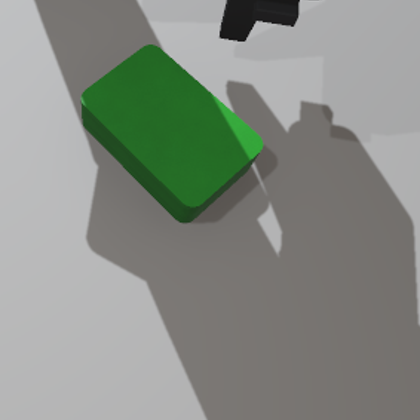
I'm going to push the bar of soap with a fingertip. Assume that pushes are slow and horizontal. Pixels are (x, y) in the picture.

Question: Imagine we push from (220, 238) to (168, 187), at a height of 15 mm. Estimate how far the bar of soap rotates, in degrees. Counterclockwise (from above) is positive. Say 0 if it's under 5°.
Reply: -16
